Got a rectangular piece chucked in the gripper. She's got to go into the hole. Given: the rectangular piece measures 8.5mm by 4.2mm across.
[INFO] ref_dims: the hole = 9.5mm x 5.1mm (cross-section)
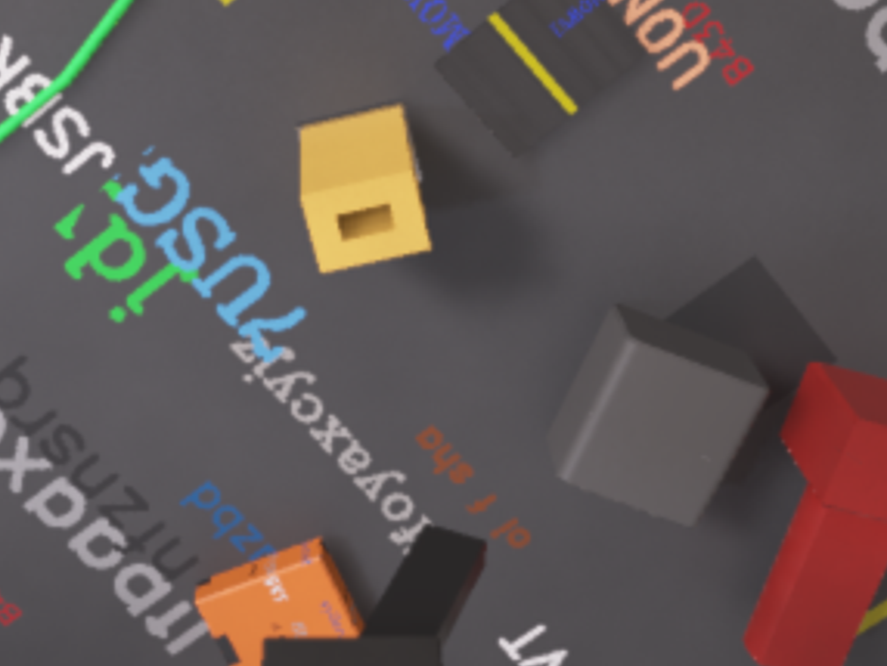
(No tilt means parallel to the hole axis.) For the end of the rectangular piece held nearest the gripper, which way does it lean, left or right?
left
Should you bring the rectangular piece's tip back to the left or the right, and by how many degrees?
The left, 26°
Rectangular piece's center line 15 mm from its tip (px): (413, 620)
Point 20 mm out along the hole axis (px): (370, 274)
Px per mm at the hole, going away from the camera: 5.3
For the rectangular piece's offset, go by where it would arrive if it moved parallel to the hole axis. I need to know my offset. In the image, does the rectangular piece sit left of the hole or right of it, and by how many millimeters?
Right of it, 7 mm
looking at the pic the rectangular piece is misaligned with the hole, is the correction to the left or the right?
to the left
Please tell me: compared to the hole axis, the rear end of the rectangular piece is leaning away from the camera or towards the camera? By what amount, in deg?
Away, 2 deg
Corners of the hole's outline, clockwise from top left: (335, 215), (389, 203), (396, 229), (342, 241)
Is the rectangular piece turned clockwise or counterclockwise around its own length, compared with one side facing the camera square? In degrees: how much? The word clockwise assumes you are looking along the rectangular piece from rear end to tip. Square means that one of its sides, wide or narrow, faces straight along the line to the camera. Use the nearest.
Counterclockwise, 20 deg
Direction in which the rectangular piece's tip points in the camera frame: [0.42, -0.43, 0.80]
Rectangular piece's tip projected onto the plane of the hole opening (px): (417, 297)
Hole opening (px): (365, 222)
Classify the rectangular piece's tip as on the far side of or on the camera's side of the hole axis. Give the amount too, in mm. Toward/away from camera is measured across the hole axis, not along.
Far side, 16 mm
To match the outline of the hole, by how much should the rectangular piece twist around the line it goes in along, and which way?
Anticlockwise, 14°.
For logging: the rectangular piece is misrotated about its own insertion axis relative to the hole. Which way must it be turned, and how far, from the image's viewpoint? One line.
counterclockwise 14 degrees
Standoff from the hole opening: 70 mm
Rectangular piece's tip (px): (455, 543)
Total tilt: 26 deg
